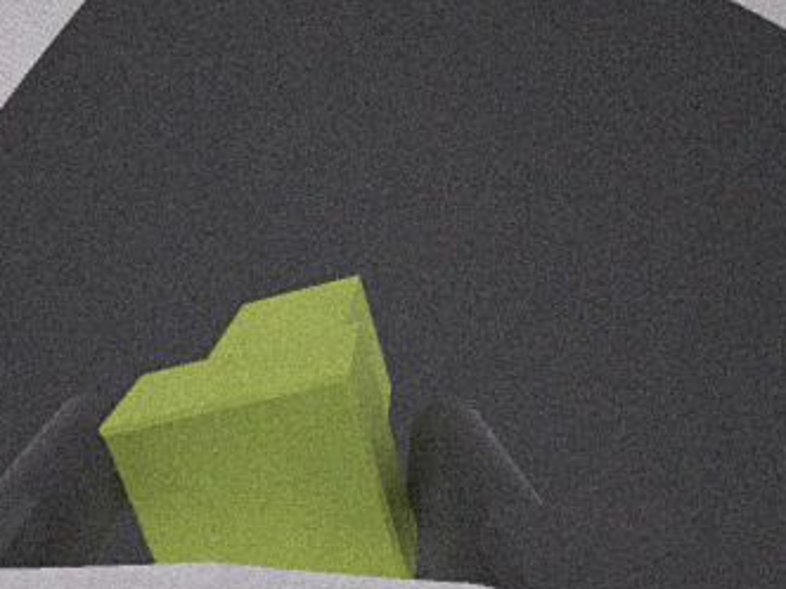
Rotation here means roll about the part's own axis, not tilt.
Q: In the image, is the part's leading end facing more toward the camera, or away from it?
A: away

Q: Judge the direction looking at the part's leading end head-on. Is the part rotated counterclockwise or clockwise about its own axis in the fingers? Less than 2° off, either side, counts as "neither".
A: clockwise

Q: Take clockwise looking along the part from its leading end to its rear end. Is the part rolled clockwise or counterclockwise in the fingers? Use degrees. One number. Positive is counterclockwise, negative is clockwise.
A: -18

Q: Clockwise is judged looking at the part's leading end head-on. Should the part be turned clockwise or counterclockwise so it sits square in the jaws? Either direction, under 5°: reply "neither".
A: counterclockwise

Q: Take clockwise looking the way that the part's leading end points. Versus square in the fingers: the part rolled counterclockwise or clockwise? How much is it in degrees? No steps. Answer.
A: 18° counterclockwise
